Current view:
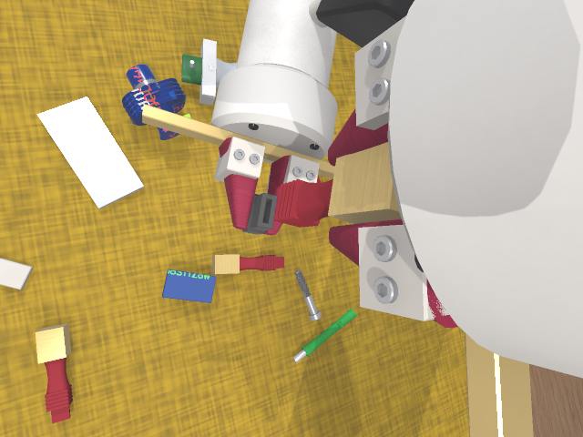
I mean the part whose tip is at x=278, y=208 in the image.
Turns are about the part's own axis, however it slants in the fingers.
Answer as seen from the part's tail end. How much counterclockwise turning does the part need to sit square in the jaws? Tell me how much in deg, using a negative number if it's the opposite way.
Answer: +11
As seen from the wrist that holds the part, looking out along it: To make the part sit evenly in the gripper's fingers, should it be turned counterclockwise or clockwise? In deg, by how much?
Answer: 11° counterclockwise
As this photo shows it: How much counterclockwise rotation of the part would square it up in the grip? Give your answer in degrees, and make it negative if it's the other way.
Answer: +11
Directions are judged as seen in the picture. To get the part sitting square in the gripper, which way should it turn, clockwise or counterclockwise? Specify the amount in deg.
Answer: 11° counterclockwise
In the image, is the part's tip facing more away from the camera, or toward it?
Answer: away
